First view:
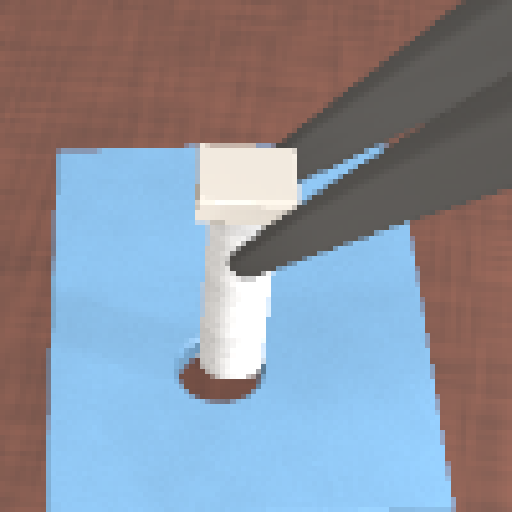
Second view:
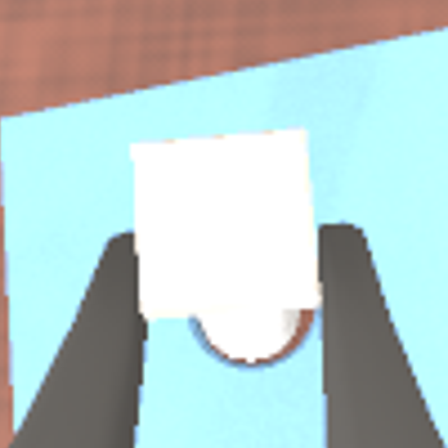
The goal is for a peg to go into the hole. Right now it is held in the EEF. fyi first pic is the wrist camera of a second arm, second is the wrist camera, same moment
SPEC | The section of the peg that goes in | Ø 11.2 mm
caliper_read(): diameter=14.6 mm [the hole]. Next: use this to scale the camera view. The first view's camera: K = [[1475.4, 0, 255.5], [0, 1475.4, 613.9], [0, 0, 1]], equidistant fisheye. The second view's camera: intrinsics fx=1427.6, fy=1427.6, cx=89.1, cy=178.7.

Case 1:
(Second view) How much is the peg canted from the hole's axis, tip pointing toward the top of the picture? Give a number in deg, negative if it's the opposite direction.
3
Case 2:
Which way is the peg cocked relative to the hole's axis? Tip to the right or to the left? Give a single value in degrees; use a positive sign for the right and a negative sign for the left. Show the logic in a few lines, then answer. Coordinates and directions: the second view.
Tip at [250, 311]
30 mm back along its center line: [231, 243]
If it were straight, that would be at [182, 233]
The difference has a component of 47.1 px to the right
At about 10.3 px/mm, that's 47.1 / 10.3 = 4.6 mm
Its upper end leans asin(4.6 / 30) = 9° that way, so its tip points to the left
=> -9
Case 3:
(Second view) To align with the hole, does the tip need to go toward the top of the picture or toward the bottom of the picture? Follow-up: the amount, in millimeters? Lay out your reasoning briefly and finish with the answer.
Tip at [250, 311], hole at [253, 301]
Gap along the axis ≈ 2.6 mm
Pushed straight in, it lands at [255, 316]
Its miss has a component of 15.5 px toward the bottom of the picture
Scale that way ≈ 8.36 px/mm
Offset = 15.5 / 8.36 = 1.9 mm
=> 1.9 mm up
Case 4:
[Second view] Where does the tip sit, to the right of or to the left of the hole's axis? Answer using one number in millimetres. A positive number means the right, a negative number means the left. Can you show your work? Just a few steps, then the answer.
Tip at [250, 311], hole at [253, 301]
Gap along the axis ≈ 2.6 mm
Pushed straight in, it lands at [255, 316]
Its miss has a component of 1.3 px to the right
Scale that way ≈ 8.5 px/mm
Offset = 1.3 / 8.5 = 0.2 mm
=> 0.2
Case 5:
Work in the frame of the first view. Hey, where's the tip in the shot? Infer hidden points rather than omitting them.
[230, 357]
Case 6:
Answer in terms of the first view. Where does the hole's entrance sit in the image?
[219, 367]
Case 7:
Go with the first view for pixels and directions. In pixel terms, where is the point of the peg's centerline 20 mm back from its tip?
[238, 268]
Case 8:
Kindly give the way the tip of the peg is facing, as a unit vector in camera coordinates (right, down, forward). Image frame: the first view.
[-0.08, 0.61, 0.79]
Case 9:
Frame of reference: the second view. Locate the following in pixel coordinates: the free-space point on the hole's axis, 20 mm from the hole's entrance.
[212, 252]
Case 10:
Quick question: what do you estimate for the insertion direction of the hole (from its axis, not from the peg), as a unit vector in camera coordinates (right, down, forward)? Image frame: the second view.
[0.31, 0.33, 0.89]
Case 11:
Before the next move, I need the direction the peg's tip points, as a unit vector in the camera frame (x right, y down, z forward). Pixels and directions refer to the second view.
[0.17, 0.30, 0.94]
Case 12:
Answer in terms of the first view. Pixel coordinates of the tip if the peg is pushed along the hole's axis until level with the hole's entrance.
[230, 366]
